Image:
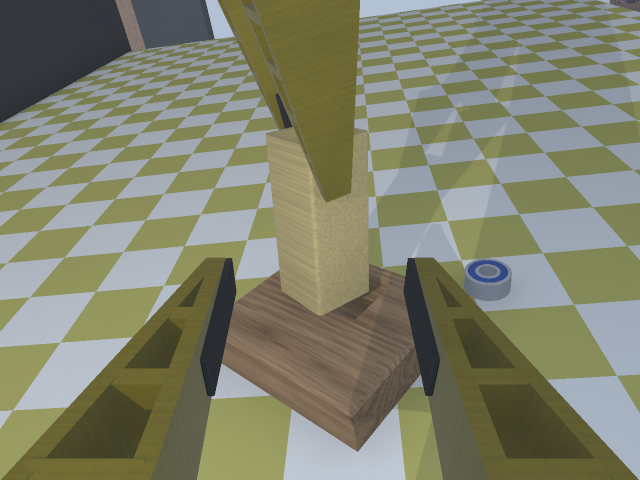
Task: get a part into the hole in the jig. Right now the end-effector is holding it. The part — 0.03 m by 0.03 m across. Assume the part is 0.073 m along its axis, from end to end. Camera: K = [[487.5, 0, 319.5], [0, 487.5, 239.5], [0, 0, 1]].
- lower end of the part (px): x=324, y=289
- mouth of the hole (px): x=347, y=290
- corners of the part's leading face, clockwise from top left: x=279, y=289, x=329, y=266, x=371, y=290, x=319, y=316
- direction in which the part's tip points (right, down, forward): [0.05, 0.90, 0.44]
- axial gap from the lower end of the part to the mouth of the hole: 5 mm
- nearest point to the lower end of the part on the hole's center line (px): x=346, y=281
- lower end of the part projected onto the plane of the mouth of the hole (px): x=326, y=298

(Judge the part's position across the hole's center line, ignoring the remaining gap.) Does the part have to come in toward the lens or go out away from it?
out

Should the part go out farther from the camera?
Yes

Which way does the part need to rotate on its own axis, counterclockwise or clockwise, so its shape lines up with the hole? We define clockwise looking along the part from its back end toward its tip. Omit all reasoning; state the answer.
counterclockwise

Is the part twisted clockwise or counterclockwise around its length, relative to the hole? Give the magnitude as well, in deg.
clockwise, 10 degrees

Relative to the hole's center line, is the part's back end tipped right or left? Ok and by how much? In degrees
right, 5 degrees

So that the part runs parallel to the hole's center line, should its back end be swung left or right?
left

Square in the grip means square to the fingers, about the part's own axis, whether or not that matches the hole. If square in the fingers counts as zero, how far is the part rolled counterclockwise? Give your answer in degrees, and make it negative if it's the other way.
20

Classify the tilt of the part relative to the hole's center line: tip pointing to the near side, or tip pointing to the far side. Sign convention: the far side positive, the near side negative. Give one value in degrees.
-5

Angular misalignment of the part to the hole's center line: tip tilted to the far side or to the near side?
near side
